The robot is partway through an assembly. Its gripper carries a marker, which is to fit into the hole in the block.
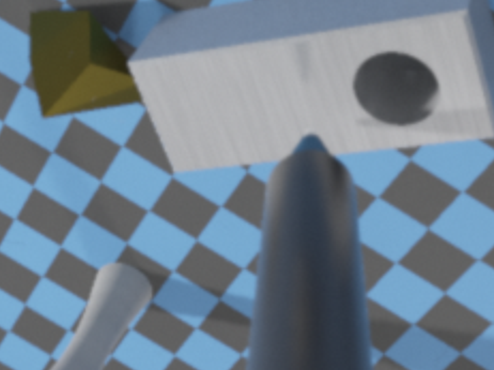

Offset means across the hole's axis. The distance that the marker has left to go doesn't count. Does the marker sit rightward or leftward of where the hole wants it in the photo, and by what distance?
Leftward, 15.4 mm
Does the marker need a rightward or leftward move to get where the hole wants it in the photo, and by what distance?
Rightward, 15.4 mm
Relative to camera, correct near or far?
Near
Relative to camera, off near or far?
Far
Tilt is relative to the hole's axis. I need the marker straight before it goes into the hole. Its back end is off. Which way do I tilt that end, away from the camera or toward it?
Away from the camera.
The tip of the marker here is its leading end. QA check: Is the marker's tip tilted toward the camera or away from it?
The tip is tilted 19° away from the camera.
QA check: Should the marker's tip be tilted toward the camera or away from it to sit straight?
The tip should be tilted 19° toward the camera.
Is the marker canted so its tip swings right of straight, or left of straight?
Left
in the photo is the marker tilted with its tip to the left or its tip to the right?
left
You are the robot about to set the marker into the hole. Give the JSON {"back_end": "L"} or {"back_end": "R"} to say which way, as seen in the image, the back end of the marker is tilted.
{"back_end": "R"}
